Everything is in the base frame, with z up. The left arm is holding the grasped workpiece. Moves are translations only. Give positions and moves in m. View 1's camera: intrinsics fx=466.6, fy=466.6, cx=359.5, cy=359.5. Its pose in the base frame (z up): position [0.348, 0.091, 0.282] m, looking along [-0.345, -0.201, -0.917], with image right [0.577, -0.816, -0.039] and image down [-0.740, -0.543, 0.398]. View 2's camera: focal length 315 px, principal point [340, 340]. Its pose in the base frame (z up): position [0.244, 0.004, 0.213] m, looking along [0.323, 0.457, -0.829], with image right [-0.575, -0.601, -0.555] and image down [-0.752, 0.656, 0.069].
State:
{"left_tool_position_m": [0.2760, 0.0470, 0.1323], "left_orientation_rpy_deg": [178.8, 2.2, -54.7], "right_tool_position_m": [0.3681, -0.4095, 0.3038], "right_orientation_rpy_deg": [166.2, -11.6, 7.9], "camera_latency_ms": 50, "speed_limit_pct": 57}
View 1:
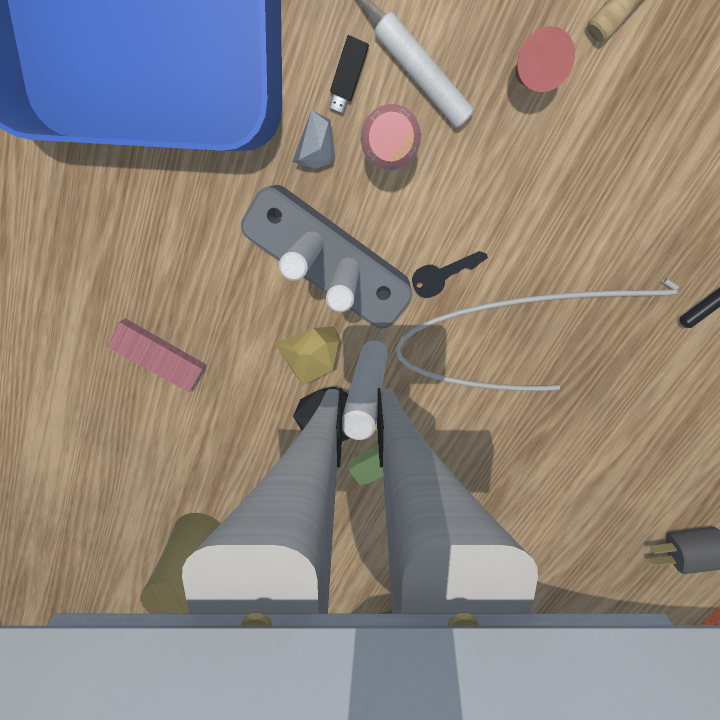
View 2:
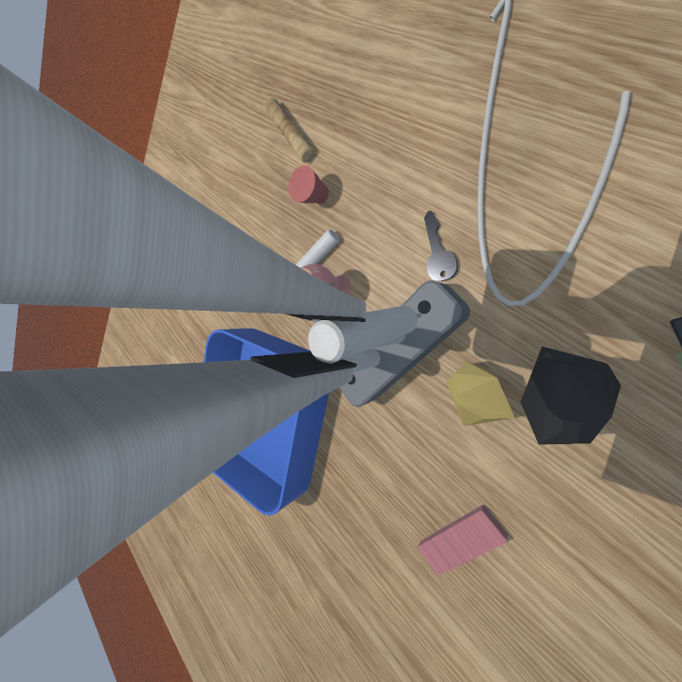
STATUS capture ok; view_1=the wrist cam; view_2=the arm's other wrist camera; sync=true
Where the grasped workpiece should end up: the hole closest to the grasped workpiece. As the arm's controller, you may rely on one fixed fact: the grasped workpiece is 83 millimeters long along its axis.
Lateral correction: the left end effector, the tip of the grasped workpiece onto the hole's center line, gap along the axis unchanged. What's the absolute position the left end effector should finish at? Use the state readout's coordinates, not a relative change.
[0.2867, 0.0513, 0.1323]
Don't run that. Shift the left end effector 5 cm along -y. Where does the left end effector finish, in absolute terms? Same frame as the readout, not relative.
[0.2760, -0.0030, 0.1323]
